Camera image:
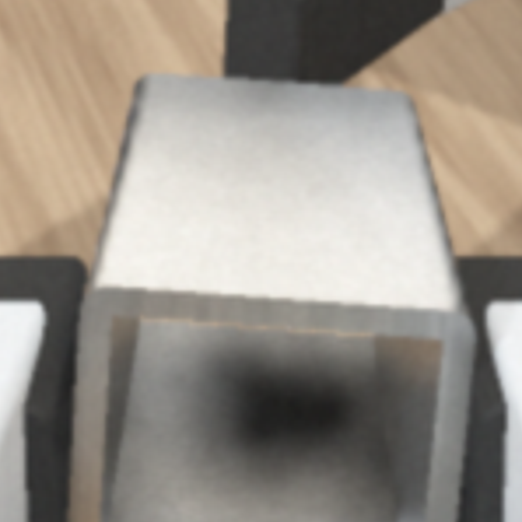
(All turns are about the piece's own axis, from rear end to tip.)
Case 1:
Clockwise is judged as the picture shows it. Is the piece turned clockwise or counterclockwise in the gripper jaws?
Clockwise
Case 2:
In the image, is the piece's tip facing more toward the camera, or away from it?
Away
